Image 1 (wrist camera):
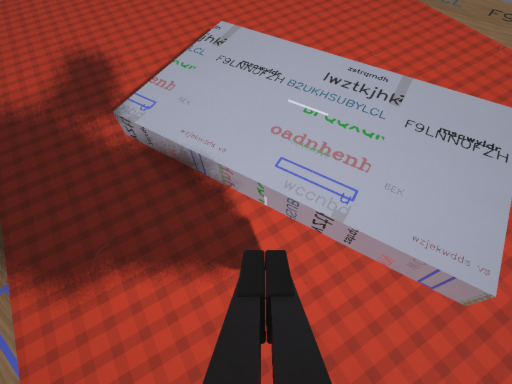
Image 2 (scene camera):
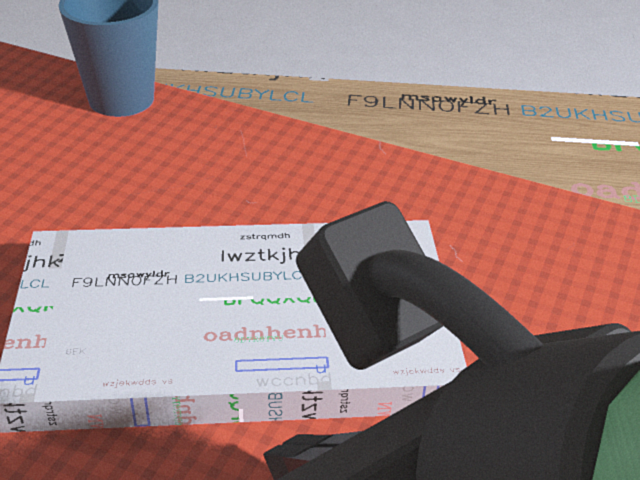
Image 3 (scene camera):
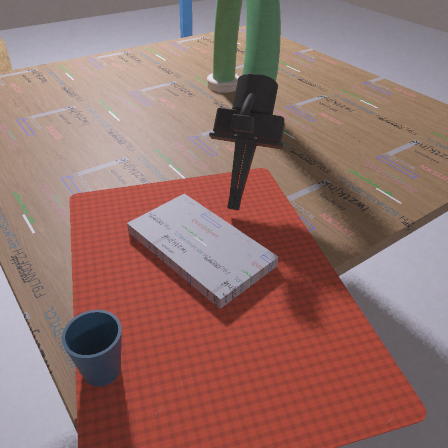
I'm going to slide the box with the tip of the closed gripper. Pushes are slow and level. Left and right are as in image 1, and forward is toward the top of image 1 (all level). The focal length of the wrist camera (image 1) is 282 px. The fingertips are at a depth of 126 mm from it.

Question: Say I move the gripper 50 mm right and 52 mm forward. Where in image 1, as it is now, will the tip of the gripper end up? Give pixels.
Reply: (356, 172)

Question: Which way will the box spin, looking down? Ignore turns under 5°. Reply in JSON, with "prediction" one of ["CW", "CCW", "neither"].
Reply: {"prediction": "CCW"}
